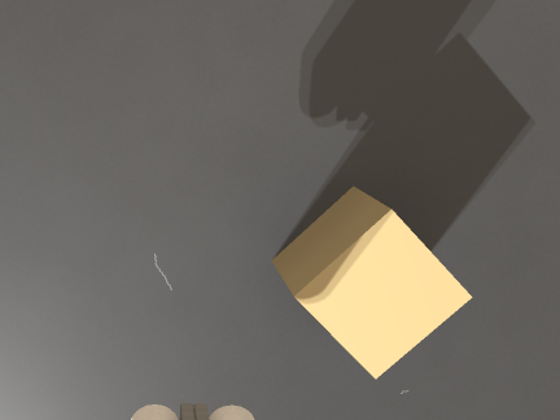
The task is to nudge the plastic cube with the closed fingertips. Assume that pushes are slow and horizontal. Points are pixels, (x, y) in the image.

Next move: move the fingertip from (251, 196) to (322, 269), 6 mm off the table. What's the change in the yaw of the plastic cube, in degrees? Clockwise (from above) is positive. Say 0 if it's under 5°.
-25
